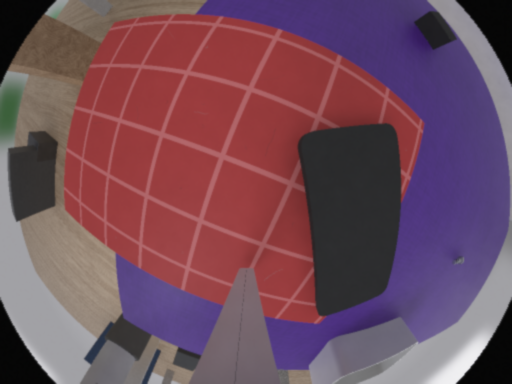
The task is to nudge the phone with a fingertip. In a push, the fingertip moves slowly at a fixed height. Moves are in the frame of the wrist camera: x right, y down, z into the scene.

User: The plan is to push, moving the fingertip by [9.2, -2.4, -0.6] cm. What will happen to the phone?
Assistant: It slides along with almost no turn.
